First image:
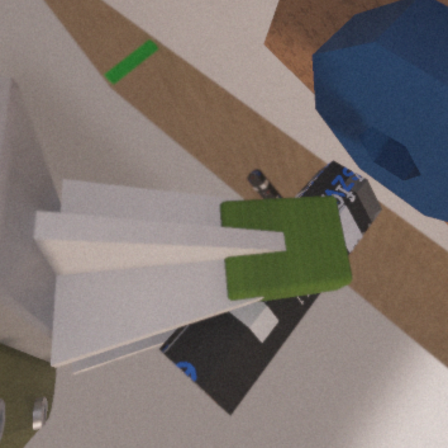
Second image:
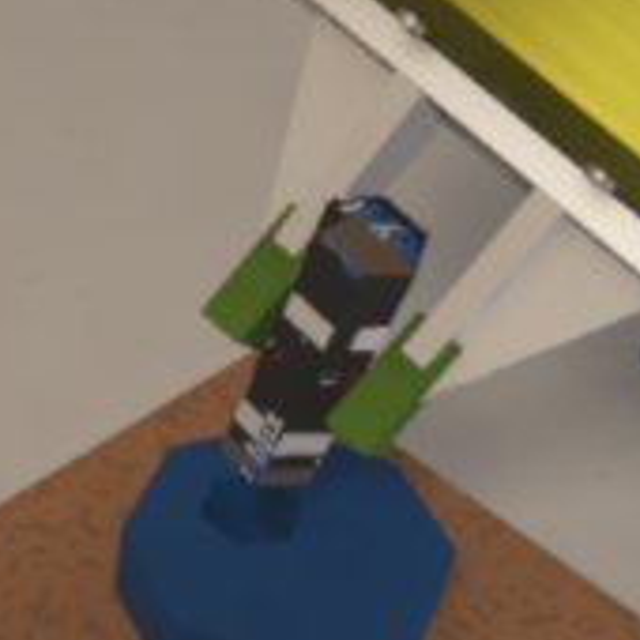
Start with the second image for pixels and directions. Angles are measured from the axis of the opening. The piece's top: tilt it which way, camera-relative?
Away from the camera.

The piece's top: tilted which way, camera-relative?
Toward the camera.

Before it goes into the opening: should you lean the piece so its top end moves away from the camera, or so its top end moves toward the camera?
away

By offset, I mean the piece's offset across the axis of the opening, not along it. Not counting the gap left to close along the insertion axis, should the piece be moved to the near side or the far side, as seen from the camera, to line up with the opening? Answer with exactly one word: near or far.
near

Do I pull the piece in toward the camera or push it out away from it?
Pull it in toward the camera, 1.4 mm.

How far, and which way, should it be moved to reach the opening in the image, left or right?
1.0 mm left

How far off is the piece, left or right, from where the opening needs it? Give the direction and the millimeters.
1.0 mm right

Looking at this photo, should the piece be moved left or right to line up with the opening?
It should be moved left.

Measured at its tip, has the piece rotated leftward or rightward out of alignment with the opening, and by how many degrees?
Leftward, 9°

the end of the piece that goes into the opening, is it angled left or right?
left
